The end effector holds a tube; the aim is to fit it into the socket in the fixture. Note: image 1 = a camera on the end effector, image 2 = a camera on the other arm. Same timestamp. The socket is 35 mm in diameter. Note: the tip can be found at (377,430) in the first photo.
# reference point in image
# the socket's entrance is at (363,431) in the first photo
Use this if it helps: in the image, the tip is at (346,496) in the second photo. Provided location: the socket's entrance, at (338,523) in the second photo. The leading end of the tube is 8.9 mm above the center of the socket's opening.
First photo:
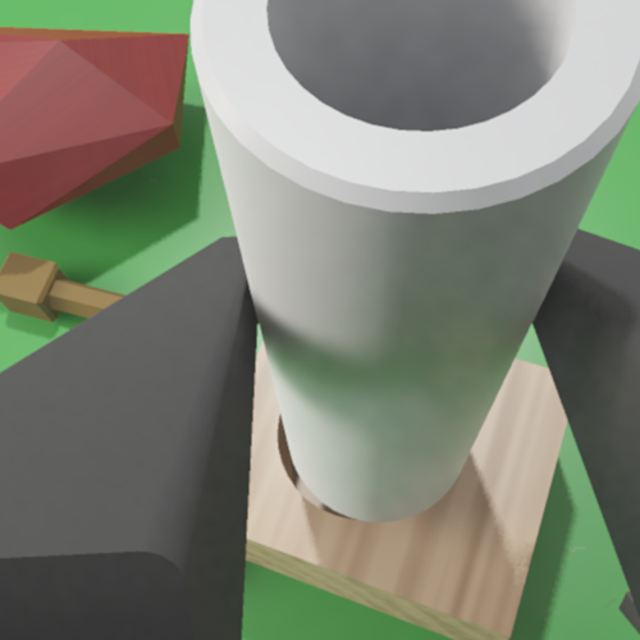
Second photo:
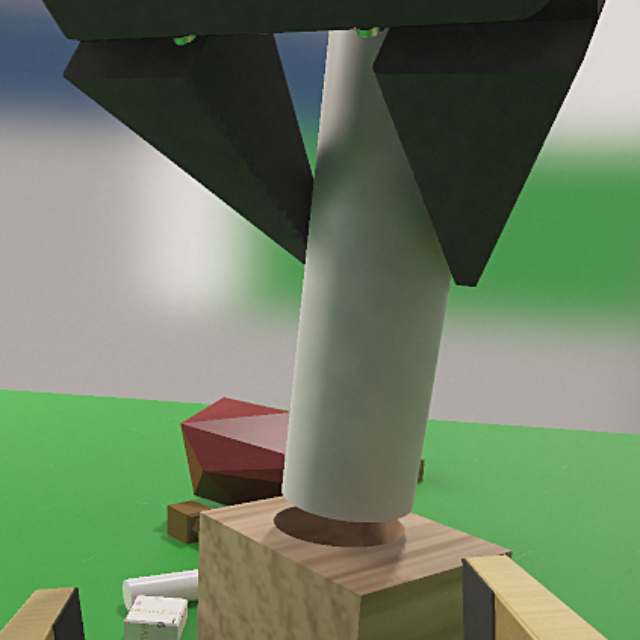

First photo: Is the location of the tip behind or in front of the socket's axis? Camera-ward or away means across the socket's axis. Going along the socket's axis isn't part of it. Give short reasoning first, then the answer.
The first photo: tip at (377,430), socket at (363,431)
The second photo: tip at (346,496), socket at (338,523)
Let g be the gap along the axis, d the offset away from the first photo's camera, and s the offset to the right in the first photo
s ≈ 2.7 mm
In the first photo it looks -0.4 mm out along the axis: 0.3 g + 0.95 d - 0.02 s = -0.4
In the second photo it looks 7.2 mm out along the axis: 0.94 g + 0.31 d - 0.1 s = 7.2
Solving: g = 9.0 mm, d = -3.2 mm
Answer: In front

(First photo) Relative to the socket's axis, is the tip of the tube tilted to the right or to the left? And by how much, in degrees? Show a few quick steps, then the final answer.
Tip at (377,430)
50 mm back along its center line: (387,332)
If it were straight, that would be at (361,324)
The difference has a component of 23.9 px to the right
At about 7.21 px/mm, that's 23.9 / 7.21 = 3.3 mm
Its top leans asin(3.3 / 50) = 4° that way, so its tip points to the left
Answer: 4 deg left

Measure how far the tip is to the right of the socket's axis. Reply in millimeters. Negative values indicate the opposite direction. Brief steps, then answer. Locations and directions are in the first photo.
Tip at (377,430), socket at (363,431)
Gap along the axis ≈ 8.9 mm
Pushed straight in, it lands at (379,444)
Its miss has a component of 13.7 px to the right
Scale that way ≈ 5.03 px/mm
Offset = 13.7 / 5.03 = 2.7 mm
Answer: 2.7

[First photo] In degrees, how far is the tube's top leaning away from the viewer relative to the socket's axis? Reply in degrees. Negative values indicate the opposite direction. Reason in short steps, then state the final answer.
Tip at (377,430)
50 mm back along its center line: (387,332)
If it were straight, that would be at (361,324)
The difference has a component of 12.4 px toward the viewer
At about 6.6 px/mm, that's 12.4 / 6.6 = 1.9 mm
Its top leans asin(1.9 / 50) = 2° that way, so its tip points away from the viewer
Answer: -2

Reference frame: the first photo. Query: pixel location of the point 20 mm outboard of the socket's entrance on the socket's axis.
(357,398)

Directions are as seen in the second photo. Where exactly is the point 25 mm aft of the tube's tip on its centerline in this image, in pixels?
(359,404)

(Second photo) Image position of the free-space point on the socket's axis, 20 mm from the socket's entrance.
(343,451)

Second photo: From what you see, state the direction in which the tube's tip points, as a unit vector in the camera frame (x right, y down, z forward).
[-0.07, 0.93, 0.35]

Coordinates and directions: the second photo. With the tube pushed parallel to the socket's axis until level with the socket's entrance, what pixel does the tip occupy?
(344,528)

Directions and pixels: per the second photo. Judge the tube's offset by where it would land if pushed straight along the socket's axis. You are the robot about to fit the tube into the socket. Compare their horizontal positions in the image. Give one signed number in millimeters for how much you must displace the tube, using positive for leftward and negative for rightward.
+1.7 mm

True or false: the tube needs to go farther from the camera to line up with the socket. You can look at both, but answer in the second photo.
True

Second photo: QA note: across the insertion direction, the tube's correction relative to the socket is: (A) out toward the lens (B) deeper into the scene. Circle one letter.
B
